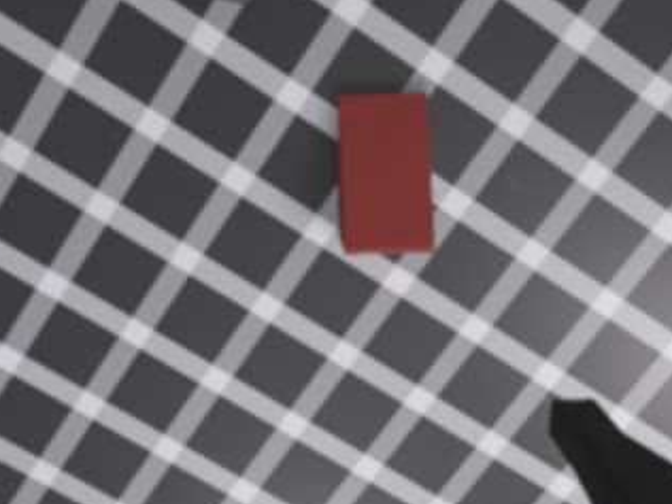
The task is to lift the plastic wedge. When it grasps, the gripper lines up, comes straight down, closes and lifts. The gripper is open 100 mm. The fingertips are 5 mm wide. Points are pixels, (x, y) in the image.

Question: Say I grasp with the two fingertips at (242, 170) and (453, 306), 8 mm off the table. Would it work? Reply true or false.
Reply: false
